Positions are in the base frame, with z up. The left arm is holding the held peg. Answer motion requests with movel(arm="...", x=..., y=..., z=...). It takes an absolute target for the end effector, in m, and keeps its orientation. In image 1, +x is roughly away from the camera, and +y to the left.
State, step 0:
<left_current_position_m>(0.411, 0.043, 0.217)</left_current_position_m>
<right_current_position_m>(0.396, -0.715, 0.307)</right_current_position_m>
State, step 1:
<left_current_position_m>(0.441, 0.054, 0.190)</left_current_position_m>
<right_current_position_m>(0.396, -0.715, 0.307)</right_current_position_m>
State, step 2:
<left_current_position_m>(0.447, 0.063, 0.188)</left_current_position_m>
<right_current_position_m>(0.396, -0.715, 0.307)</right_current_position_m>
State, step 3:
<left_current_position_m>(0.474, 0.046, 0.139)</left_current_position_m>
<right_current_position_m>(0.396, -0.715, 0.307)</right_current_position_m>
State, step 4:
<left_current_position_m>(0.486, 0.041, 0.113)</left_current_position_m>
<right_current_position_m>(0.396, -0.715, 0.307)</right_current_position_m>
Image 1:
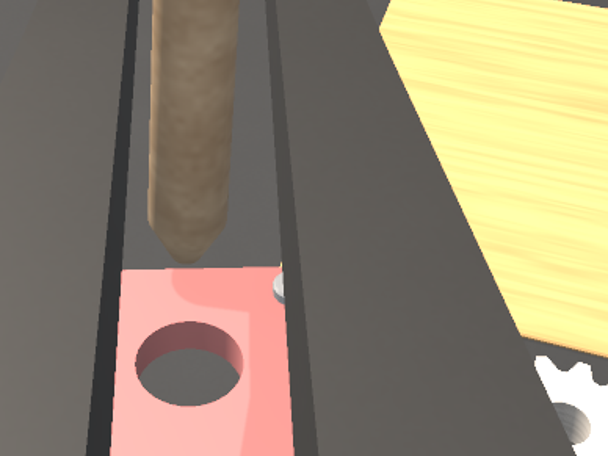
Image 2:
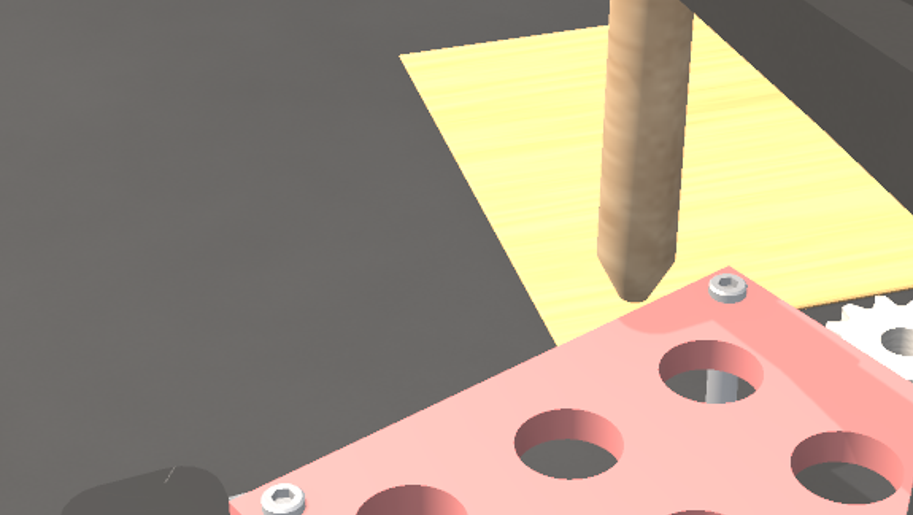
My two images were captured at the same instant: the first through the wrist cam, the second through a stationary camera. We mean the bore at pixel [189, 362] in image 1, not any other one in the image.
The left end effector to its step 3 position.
movel(arm="left", x=0.474, y=0.046, z=0.139)
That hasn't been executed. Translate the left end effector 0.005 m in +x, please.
movel(arm="left", x=0.491, y=0.041, z=0.113)
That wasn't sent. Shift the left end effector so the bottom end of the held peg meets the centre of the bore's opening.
movel(arm="left", x=0.468, y=0.041, z=0.109)
